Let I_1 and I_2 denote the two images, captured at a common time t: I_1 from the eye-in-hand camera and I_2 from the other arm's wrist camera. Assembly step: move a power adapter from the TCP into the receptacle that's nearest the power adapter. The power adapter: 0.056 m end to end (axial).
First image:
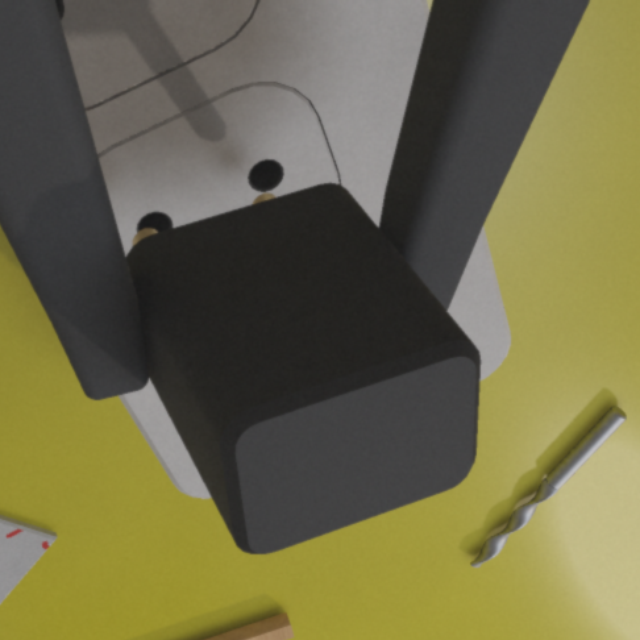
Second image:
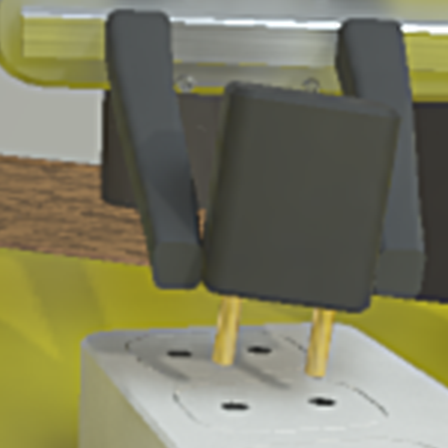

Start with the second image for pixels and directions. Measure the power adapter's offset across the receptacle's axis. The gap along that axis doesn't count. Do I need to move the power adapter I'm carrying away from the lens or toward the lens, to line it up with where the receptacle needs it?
I need to move it toward the lens.

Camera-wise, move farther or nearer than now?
Nearer

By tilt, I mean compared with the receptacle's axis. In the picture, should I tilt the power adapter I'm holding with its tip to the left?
No

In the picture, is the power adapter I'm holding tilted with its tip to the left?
Yes

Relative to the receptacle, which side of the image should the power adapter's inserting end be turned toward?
Right

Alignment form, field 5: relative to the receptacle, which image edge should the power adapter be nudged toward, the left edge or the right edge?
Right edge

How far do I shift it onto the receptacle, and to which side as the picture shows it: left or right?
2.5 mm to the right

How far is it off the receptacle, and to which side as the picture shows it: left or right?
2.5 mm to the left

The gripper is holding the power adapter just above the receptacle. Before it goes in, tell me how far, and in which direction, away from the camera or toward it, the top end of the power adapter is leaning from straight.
2.5 degrees, away from the camera
